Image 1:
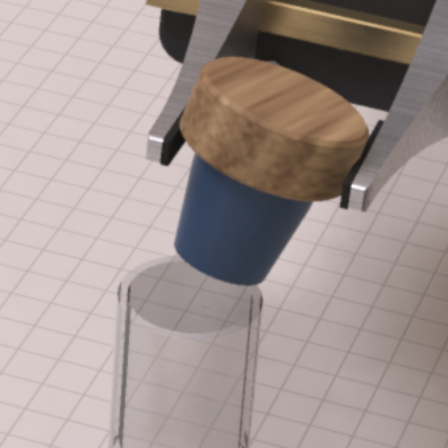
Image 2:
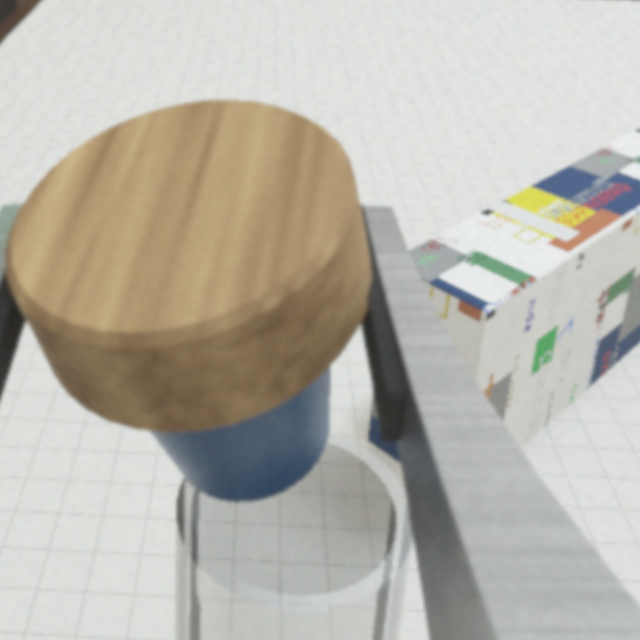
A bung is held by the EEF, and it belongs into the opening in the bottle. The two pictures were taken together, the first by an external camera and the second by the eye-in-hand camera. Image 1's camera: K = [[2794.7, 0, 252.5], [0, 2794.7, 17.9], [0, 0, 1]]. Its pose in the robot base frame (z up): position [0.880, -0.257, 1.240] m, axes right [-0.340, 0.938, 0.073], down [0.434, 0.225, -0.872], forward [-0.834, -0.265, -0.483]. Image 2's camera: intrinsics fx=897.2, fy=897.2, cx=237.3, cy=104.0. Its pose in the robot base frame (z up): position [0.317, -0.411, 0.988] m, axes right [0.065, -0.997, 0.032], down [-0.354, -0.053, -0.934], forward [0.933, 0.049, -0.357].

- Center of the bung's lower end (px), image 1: (219, 259)
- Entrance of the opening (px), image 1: (190, 296)
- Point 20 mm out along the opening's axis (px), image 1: (196, 218)
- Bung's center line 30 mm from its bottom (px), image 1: (270, 136)
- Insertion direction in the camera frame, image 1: [-0.07, 0.87, 0.48]
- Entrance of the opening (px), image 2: (293, 507)
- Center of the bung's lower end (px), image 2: (250, 426)
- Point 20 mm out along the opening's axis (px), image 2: (302, 382)
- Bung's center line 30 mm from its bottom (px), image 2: (196, 261)
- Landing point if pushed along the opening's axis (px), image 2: (246, 498)
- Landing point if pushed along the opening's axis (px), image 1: (216, 305)
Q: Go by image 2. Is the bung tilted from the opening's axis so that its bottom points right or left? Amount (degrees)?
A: Right, 13 deg
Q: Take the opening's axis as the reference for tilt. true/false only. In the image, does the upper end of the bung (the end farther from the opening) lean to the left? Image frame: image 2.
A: true
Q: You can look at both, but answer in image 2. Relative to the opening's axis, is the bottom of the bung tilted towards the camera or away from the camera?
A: Away
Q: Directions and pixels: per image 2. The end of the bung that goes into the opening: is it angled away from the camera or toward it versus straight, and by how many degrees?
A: Away from the camera, 15°
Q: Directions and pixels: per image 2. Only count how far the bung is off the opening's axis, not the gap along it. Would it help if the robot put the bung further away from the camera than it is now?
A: No
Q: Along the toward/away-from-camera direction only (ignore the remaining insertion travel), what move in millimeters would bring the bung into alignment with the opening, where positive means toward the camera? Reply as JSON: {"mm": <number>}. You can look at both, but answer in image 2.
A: {"mm": 1}
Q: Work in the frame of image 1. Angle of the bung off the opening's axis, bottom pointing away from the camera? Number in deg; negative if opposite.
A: -10
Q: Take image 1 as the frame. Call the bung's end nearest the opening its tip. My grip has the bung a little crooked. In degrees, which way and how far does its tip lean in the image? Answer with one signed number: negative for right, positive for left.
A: 17°
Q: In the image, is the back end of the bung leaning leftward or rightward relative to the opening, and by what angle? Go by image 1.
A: Rightward, 17°
